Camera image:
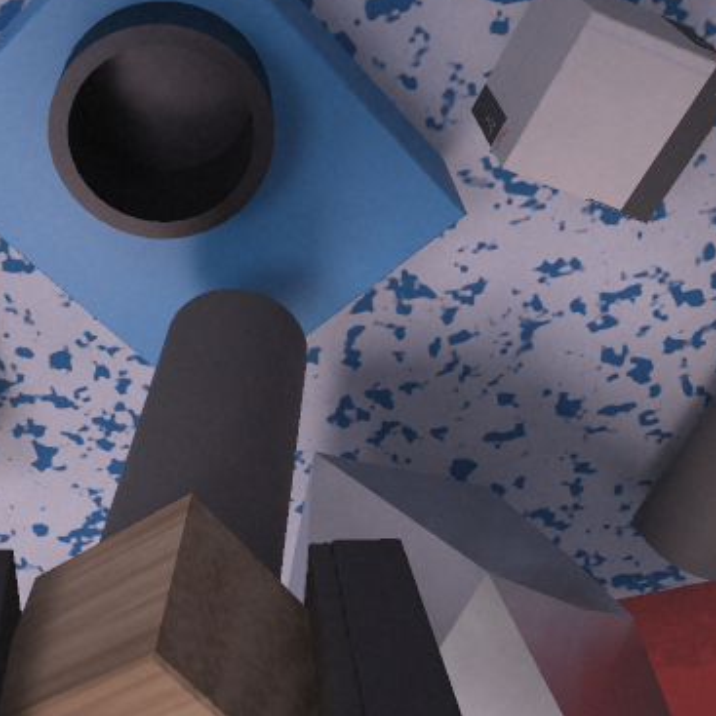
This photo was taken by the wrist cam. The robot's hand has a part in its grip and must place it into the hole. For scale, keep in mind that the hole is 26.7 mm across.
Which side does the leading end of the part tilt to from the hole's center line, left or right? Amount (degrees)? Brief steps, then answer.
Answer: Leading end at (236, 349)
50 mm back along its center line: (183, 589)
If it were straight, that would be at (238, 588)
The difference has a component of 54.6 px left
At about 8.7 px/mm, that's 54.6 / 8.7 = 6.3 mm
Its back end leans asin(6.3 / 50) = 7° that way, so its leading end points right
Answer: 7 degrees right
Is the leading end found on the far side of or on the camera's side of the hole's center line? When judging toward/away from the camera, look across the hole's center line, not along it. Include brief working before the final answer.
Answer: Leading end at (236, 349), hole at (160, 137)
Gap along the axis ≈ 5.3 mm
Pushed straight in, it lands at (236, 331)
Its miss has a component of 188.5 px away from the camera
Scale that way ≈ 5.94 px/mm
Offset = 188.5 / 5.94 = 31.7 mm
Answer: Far side
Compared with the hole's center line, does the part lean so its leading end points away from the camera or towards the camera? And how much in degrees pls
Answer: 1 degree towards
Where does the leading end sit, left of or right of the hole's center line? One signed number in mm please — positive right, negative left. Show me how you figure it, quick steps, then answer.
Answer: Leading end at (236, 349), hole at (160, 137)
Gap along the axis ≈ 5.3 mm
Pushed straight in, it lands at (236, 331)
Its miss has a component of 85.5 px right
Scale that way ≈ 6.65 px/mm
Offset = 85.5 / 6.65 = 12.9 mm
Answer: 12.9
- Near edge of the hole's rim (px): (163, 45)
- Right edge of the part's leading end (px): (307, 358)
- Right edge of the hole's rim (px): (254, 142)
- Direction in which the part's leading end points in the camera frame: [0.16, -0.55, 0.82]
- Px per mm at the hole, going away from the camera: 6.6
